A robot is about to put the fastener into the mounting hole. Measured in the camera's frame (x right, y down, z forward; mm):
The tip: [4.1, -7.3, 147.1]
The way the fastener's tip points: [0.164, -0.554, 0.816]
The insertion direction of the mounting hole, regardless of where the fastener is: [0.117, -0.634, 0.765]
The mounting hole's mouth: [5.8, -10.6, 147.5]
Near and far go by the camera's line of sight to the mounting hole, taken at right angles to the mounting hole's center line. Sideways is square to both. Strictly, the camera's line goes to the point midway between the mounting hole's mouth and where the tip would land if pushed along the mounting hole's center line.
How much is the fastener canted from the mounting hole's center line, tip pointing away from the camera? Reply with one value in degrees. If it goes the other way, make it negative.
5
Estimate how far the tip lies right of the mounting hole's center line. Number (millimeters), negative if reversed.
-1
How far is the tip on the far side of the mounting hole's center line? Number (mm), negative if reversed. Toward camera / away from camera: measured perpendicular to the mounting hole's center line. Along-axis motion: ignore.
2
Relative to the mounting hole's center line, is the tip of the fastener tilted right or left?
right
